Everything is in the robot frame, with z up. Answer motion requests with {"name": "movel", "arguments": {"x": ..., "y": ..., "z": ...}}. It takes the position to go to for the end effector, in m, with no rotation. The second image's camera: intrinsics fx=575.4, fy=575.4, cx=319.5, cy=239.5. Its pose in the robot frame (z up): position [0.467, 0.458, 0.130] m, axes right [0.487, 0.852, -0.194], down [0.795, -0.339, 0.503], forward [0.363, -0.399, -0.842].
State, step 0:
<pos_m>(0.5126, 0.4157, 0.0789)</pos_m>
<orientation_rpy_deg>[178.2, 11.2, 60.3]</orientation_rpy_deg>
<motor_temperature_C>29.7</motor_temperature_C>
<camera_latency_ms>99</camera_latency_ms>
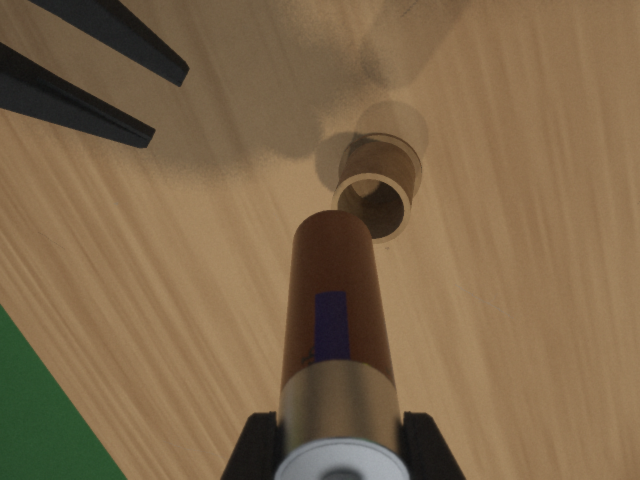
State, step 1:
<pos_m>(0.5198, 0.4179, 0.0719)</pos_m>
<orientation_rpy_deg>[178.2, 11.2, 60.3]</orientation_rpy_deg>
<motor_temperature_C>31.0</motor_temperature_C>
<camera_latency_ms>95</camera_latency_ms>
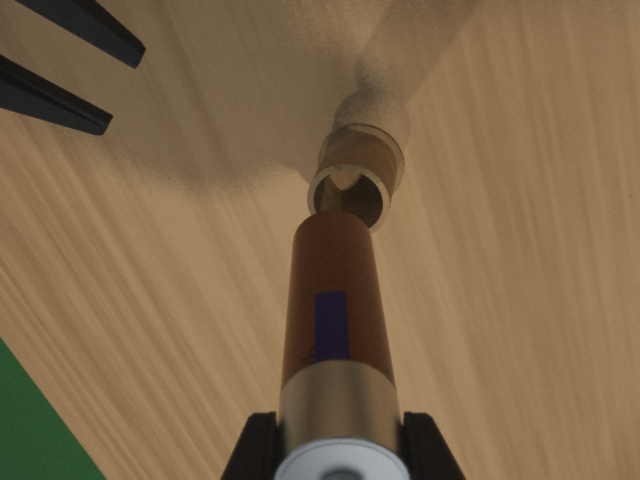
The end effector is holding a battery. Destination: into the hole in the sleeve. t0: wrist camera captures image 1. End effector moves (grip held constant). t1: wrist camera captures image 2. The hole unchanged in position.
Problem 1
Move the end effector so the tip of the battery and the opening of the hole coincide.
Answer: {"name": "movel", "arguments": {"x": 0.5216, "y": 0.4165, "z": 0.0461}}
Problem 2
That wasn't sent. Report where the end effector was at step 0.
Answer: (0.5126, 0.4157, 0.0789)
